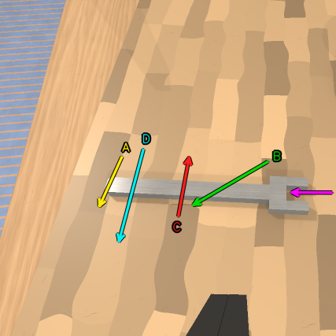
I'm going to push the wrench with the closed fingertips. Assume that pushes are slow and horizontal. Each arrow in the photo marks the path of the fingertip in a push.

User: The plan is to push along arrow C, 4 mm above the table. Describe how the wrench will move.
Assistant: It slides, and turns clockwise by about 30° (seen from above).
